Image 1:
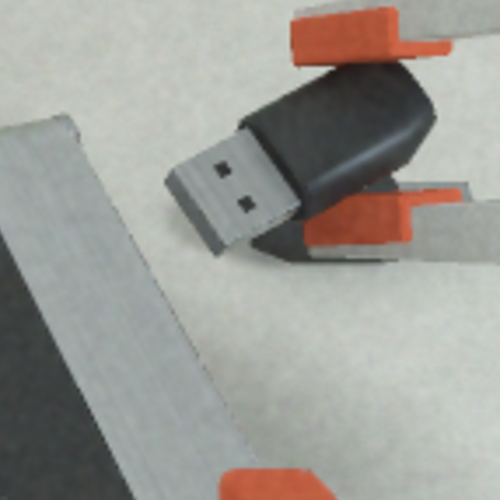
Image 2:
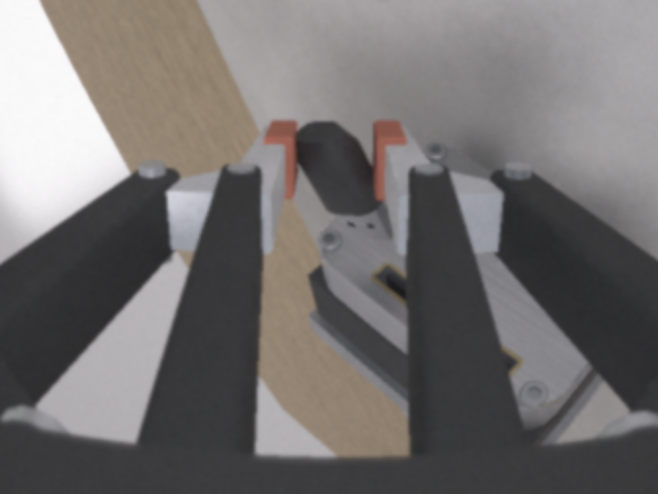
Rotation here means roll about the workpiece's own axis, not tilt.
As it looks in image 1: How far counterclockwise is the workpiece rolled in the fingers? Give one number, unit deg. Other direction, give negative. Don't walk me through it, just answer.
24.0
